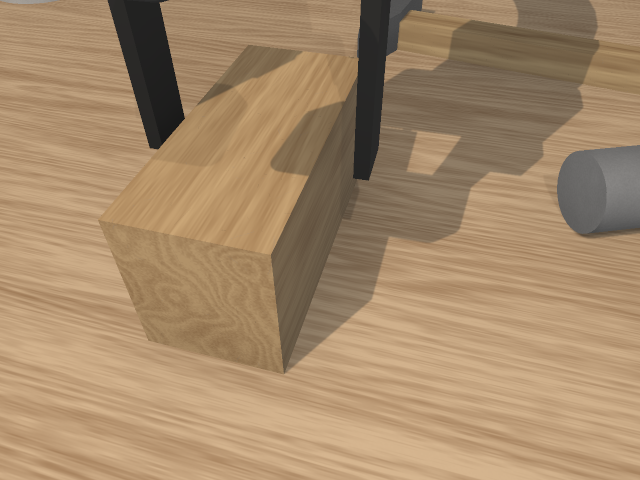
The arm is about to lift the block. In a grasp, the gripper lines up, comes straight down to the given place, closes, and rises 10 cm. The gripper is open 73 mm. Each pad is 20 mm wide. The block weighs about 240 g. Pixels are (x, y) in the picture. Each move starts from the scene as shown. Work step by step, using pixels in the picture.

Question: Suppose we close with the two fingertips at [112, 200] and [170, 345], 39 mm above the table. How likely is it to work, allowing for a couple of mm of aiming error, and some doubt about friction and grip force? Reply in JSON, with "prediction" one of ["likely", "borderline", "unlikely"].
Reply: Way in: clear.
The fingers overlap it by 23 mm from their tips.
They meet a corner or a slope.
That's too steep for friction to hold.
Answer: {"prediction": "unlikely"}

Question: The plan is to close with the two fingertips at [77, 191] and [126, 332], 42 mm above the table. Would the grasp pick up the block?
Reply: Way in: clear.
The fingers overlap it by 21 mm from their tips.
They only catch its edge, so the first finger pushes it aside.
Answer: No

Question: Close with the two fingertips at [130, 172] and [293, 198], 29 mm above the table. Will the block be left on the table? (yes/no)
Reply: Way in: a finger hits the block at [297, 146].
Answer: yes

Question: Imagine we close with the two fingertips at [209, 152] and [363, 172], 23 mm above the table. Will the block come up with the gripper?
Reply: Way in: clear.
The fingers overlap it by 40 mm from their tips.
Width at the pads: 54 mm
Once gripped, the pads press on it head-on.
Weight: about 240 g
Center of mass: [264, 190], 31 mm horizontally from the middle of where it's gripped
The pads can hold that.
Answer: Yes.

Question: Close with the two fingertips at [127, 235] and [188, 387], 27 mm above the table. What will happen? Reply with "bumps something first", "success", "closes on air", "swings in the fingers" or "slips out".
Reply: Way in: clear.
The fingers overlap it by 36 mm from their tips.
They meet a corner or a slope.
That's too steep for friction to hold.
Answer: slips out
